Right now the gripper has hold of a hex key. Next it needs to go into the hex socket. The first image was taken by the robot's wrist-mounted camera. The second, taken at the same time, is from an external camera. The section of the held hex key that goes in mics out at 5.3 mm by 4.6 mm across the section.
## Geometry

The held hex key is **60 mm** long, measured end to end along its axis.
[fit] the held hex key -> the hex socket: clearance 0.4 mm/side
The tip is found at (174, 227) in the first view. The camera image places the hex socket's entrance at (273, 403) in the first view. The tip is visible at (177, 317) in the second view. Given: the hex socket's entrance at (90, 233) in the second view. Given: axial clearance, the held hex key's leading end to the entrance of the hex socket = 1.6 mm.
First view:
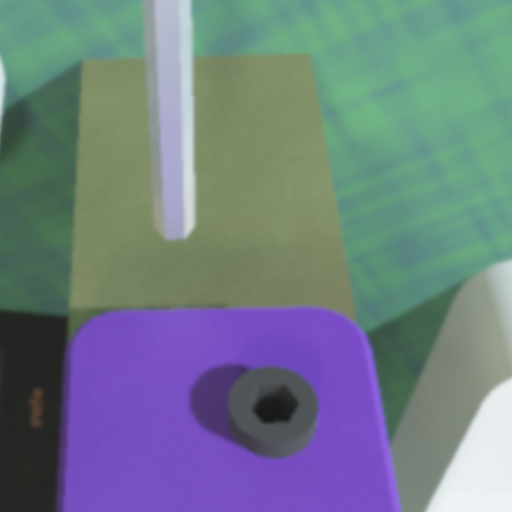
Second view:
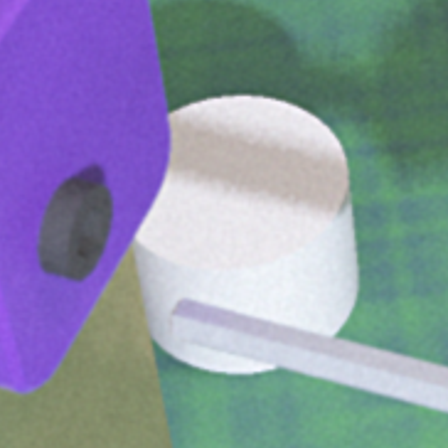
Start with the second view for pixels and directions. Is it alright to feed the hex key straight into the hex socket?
No. Move the hex key 6.3 mm toward the top of the picture and 27.7 mm nearer to the camera. Then guide it straight in.
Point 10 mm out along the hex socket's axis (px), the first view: (278, 352)
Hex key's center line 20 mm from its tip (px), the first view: (170, 116)
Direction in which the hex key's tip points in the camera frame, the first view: [0.06, 0.71, 0.70]
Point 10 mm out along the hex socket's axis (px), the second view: (177, 257)
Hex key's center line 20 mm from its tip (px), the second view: (340, 361)
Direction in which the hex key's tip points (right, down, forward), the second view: [-0.94, -0.23, 0.23]
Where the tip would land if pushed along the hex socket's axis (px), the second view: (164, 314)
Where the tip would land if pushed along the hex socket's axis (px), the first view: (174, 235)
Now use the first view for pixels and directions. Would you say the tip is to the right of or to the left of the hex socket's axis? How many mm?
12.9 mm left
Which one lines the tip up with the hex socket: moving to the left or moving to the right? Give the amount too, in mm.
12.9 mm right
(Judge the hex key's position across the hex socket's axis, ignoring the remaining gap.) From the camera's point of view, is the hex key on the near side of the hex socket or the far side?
The far side.
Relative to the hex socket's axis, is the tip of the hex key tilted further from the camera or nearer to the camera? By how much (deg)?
0 deg
